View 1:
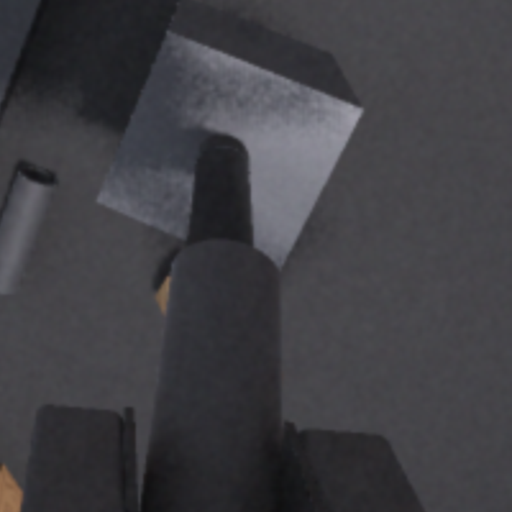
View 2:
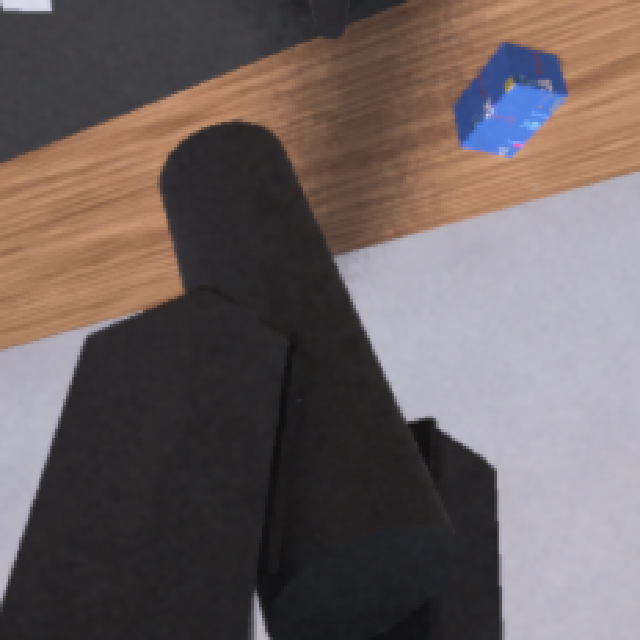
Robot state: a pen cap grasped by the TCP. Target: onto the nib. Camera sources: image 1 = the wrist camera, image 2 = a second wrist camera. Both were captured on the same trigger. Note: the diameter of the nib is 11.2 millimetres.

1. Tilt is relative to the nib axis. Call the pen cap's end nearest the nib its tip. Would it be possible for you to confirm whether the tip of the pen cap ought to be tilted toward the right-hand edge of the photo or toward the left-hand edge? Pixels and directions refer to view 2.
It ought to be tilted toward the right-hand edge.
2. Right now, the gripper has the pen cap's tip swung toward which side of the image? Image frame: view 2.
Left
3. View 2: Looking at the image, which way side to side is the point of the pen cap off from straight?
Left
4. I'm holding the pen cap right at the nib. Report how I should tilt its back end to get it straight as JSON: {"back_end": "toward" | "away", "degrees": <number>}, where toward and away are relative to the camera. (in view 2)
{"back_end": "away", "degrees": 15.2}
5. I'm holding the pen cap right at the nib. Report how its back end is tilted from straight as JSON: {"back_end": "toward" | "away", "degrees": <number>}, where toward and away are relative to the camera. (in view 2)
{"back_end": "toward", "degrees": 15.2}
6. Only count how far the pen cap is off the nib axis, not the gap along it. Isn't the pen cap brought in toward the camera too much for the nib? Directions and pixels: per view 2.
No
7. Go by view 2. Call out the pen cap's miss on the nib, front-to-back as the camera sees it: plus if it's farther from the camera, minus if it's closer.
+13 mm
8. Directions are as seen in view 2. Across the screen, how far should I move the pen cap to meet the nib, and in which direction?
13 mm to the right
